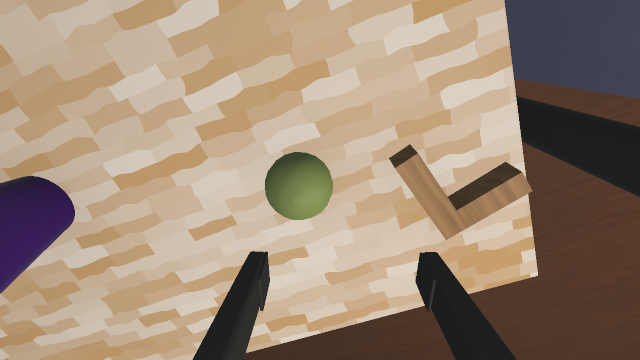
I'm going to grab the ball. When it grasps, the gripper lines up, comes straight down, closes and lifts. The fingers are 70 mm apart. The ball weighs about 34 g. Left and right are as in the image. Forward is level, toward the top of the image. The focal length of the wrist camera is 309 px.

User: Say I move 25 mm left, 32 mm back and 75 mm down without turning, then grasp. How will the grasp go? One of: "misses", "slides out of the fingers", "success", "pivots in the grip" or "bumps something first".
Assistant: misses
